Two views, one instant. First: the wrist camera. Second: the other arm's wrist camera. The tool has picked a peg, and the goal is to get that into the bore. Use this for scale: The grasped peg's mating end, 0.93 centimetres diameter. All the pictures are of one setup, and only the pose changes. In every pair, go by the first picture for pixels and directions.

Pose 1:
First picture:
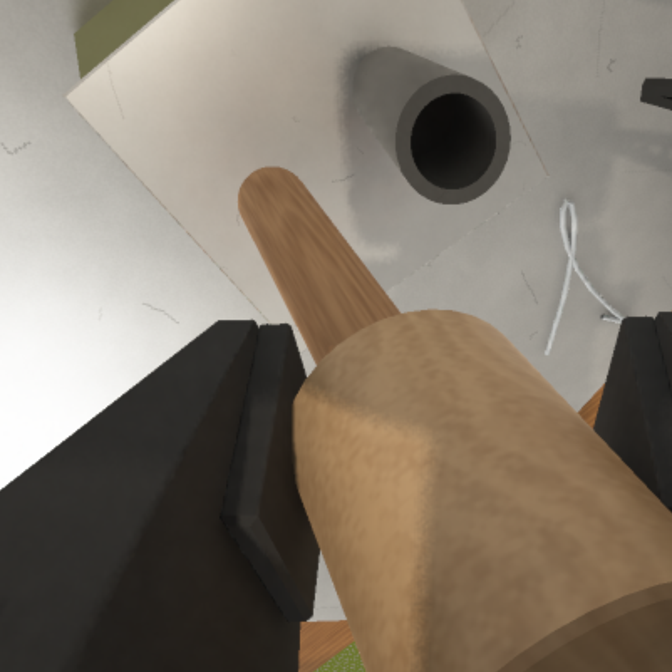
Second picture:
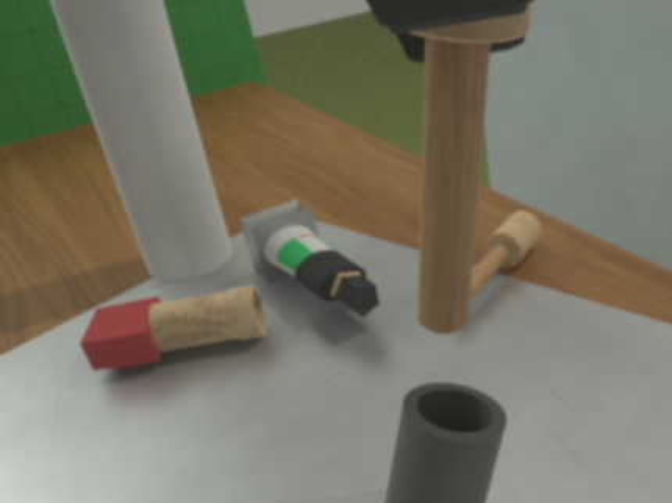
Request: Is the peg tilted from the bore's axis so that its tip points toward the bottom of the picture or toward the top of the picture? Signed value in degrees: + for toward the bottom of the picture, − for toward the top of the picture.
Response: -6
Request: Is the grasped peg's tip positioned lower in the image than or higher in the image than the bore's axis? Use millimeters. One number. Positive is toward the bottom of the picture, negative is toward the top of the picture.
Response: 6
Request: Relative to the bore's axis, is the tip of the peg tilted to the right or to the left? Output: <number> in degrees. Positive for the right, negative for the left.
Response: -11
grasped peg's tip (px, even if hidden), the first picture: [272, 200]
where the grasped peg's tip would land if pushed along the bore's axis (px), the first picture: [272, 196]

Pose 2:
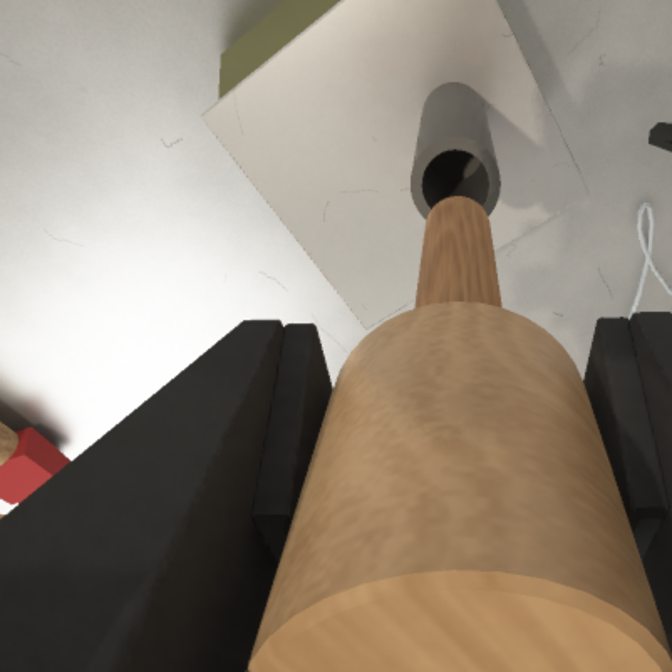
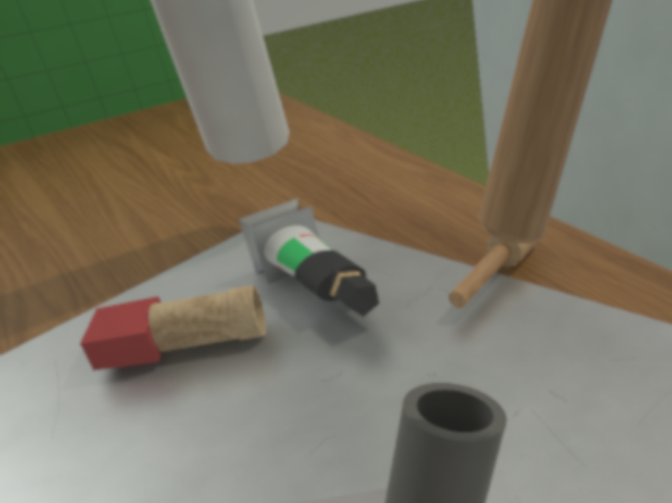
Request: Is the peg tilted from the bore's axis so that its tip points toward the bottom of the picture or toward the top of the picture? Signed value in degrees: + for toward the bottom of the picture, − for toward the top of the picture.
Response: 2
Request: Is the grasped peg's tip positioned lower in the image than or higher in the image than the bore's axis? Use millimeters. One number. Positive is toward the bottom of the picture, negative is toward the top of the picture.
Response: -2
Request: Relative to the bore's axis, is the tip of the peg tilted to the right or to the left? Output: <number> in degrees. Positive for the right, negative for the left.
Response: 0
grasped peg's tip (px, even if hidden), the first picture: [457, 228]
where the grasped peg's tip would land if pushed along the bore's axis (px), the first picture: [456, 174]

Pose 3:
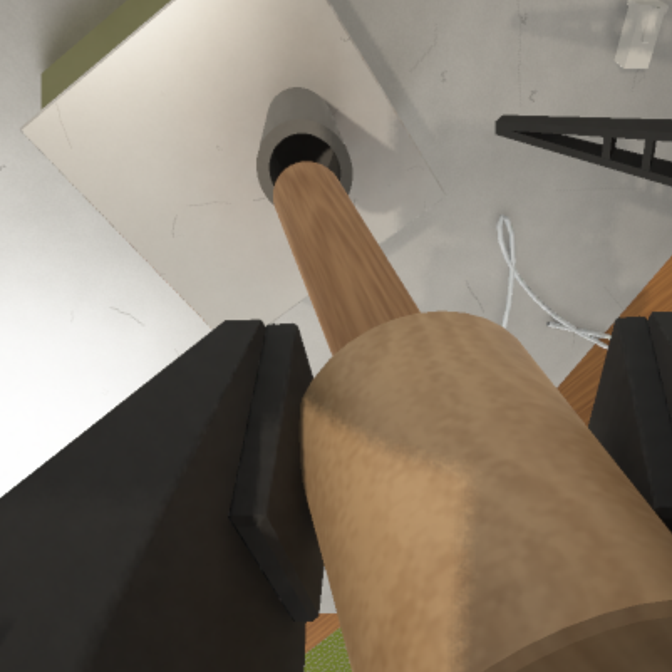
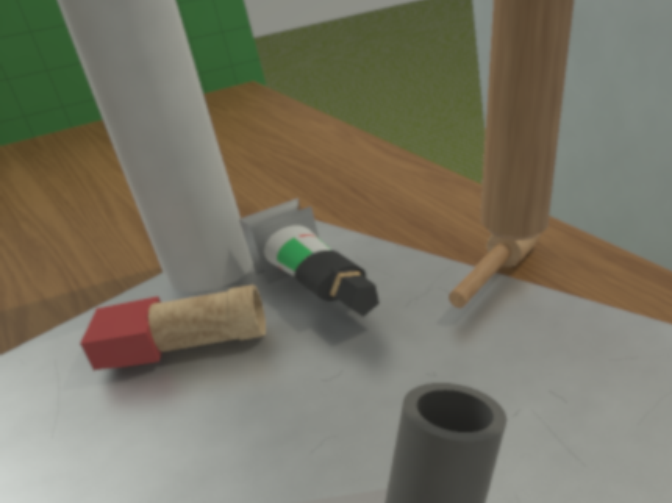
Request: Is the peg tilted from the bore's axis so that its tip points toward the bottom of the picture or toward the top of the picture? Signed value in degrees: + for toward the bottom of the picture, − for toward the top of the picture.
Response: -8
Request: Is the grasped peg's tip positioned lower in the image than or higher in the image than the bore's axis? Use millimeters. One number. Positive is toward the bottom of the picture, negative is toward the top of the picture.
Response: -2
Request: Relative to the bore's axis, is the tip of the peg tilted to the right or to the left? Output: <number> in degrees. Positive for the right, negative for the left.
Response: -8
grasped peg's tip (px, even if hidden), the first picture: [307, 195]
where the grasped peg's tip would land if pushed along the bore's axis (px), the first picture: [303, 156]

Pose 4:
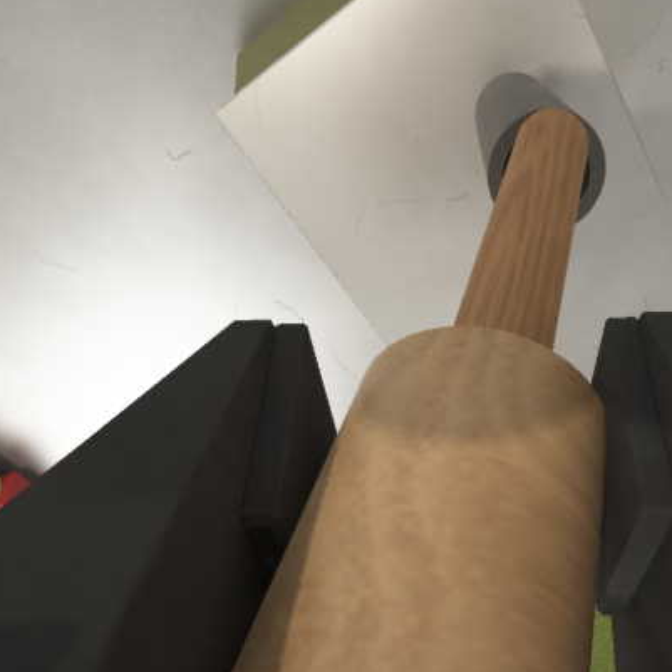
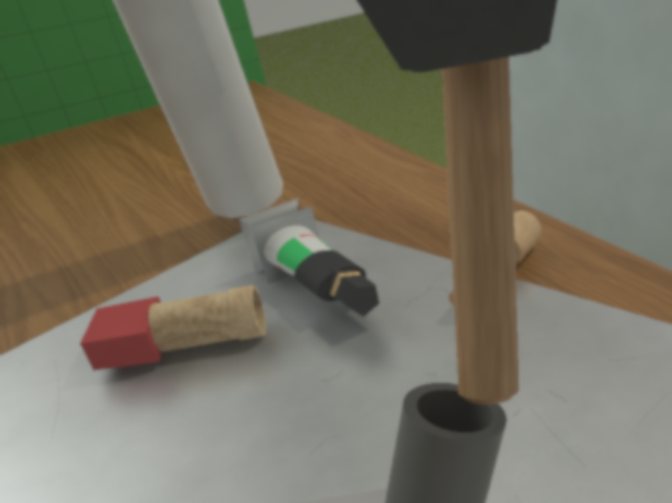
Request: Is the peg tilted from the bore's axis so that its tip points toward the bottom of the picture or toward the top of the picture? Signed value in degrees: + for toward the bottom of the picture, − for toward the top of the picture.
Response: -15
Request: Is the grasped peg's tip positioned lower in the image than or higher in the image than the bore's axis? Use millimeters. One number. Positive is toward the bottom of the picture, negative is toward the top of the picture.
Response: -5
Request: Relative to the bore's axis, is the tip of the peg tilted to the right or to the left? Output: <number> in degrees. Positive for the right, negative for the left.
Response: 12
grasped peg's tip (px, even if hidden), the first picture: [552, 142]
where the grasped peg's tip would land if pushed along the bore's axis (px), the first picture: [549, 138]

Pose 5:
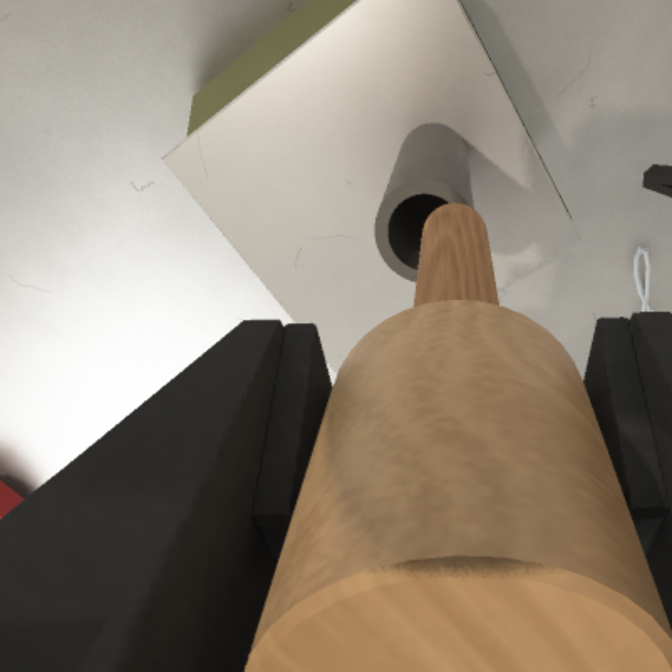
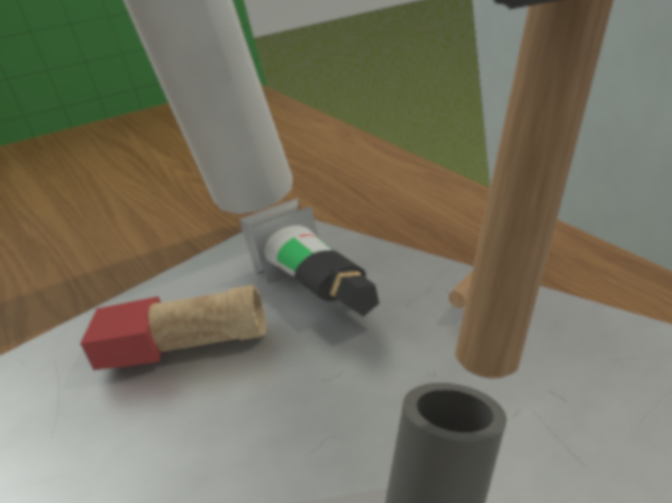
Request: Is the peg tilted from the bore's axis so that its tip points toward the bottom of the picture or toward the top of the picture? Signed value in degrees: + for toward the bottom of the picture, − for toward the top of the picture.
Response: 0
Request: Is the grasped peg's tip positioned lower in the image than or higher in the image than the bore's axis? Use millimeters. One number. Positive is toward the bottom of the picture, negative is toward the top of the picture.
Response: -3
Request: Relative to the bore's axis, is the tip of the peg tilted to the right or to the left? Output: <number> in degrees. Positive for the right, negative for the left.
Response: 0
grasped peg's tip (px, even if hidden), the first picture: [454, 235]
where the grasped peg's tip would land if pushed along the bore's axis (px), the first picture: [454, 215]

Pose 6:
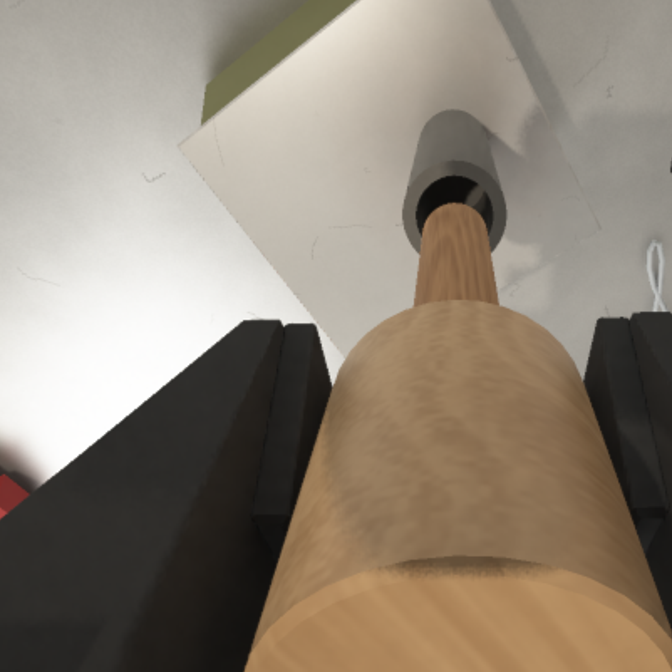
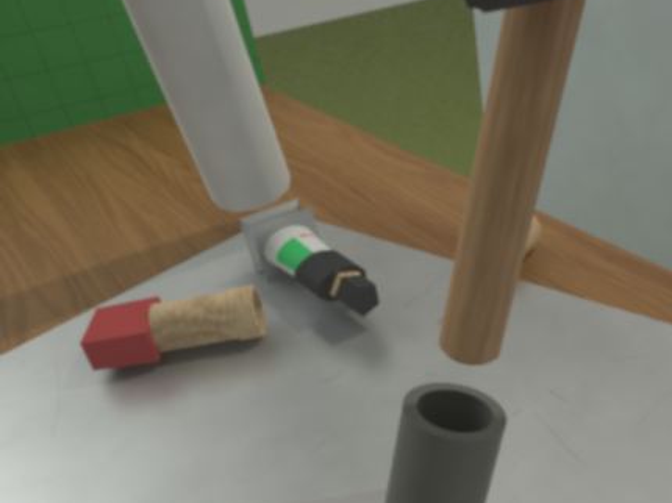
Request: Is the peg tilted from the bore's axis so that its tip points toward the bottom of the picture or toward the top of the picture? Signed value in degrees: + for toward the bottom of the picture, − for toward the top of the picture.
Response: 0
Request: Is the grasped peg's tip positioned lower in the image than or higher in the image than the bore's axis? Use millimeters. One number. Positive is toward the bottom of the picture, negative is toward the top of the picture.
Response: 0
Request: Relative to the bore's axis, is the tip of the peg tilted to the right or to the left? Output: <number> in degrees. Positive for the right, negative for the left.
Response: 0
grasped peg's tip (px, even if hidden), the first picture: [454, 235]
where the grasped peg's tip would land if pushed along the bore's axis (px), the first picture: [454, 217]
